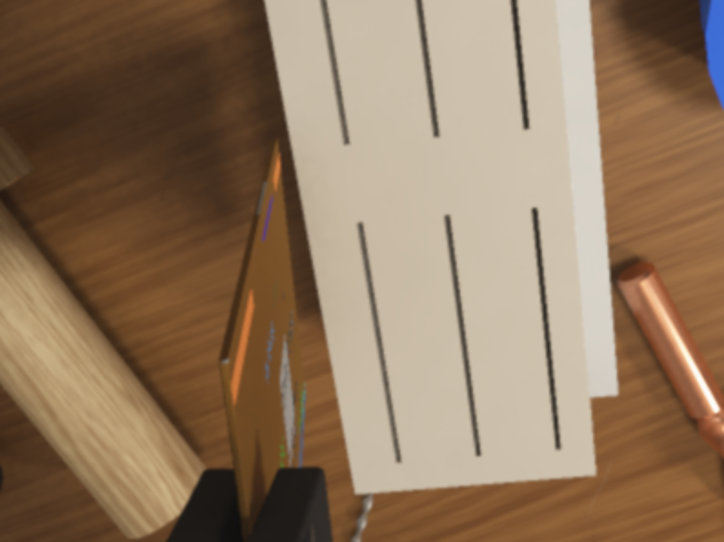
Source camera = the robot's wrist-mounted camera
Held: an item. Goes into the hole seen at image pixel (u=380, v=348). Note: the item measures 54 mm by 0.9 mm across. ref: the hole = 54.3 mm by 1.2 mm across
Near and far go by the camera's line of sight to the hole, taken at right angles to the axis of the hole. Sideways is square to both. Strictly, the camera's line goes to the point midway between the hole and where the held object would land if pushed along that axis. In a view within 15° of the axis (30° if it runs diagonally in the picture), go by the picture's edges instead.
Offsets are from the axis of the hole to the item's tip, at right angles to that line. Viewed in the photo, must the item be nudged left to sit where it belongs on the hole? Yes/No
No
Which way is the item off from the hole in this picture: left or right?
left
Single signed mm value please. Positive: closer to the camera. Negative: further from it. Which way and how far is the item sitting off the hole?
8.2
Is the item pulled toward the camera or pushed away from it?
pulled
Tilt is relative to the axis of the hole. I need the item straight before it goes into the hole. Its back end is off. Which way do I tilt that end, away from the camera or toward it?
Away from the camera.
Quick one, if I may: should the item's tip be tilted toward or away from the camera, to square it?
Toward
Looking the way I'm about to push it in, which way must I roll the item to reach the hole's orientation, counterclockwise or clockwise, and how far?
Counterclockwise, 4°.
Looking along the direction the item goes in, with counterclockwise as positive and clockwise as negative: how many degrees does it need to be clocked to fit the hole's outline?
4°
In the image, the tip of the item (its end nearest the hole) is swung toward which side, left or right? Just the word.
left
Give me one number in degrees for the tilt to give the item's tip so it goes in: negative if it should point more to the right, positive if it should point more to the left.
-10°
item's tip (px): [289, 272]
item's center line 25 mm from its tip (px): [282, 330]
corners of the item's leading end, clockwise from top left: [272, 145], [277, 144], [304, 388], [300, 389]
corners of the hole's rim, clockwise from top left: [357, 227], [363, 227], [401, 458], [395, 458]
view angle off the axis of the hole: 31°
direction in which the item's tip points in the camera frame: [-0.22, -0.30, 0.93]
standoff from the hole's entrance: 0.6 mm
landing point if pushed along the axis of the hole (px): [290, 270]
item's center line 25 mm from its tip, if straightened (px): [251, 334]
